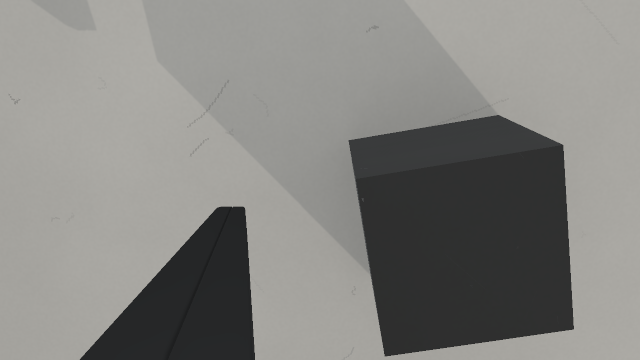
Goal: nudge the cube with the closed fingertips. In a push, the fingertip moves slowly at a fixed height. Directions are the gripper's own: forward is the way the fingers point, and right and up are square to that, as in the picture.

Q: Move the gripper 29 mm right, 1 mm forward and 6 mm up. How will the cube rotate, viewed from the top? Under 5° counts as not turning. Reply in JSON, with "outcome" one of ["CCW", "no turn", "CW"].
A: {"outcome": "CW"}
